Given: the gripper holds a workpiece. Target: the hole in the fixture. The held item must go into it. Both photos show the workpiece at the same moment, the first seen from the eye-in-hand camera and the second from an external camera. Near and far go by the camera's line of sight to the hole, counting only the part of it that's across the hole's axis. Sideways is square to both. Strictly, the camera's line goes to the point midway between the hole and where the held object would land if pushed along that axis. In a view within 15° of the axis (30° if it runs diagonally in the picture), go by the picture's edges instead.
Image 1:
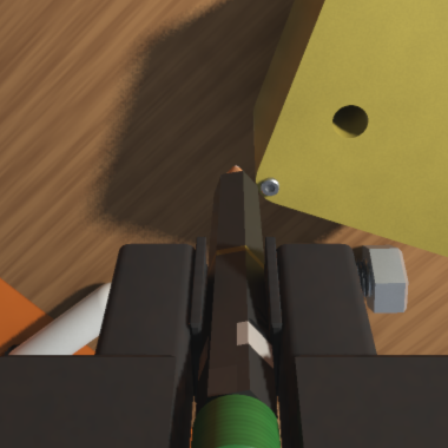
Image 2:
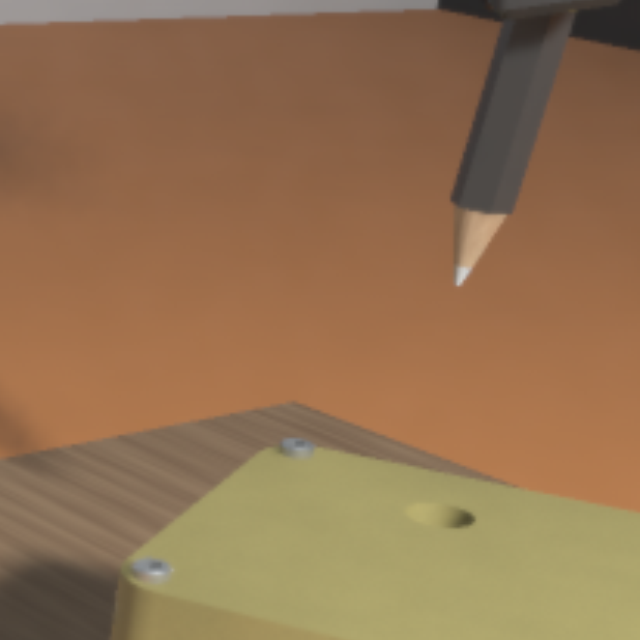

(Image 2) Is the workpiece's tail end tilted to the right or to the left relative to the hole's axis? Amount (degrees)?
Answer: 5.1° right
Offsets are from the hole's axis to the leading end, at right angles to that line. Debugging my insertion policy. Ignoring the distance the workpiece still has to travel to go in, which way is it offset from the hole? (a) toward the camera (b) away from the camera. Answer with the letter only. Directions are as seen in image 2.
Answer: b
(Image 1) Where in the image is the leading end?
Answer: (235, 167)
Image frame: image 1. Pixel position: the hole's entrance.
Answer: (350, 121)
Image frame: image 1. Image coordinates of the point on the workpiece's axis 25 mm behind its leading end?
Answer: (235, 213)
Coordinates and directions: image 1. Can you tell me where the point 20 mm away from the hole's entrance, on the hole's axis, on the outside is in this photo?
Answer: (363, 151)
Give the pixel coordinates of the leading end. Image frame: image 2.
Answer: (457, 284)
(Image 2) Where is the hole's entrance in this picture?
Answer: (439, 515)
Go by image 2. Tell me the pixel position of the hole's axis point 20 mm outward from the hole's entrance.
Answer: (464, 398)
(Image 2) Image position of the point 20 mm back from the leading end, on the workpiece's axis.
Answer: (492, 168)
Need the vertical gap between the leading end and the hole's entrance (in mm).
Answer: 29.7
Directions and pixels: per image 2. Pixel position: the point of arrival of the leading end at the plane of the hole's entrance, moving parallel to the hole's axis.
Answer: (423, 446)
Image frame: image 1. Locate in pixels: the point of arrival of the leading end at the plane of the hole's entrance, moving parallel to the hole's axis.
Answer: (237, 121)
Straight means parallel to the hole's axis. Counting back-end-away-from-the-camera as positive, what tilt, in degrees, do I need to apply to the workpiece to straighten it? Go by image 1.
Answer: 4.8 degrees
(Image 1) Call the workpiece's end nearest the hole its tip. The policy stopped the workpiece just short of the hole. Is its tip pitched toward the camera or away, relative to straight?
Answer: Its tip is pitched away from the camera.
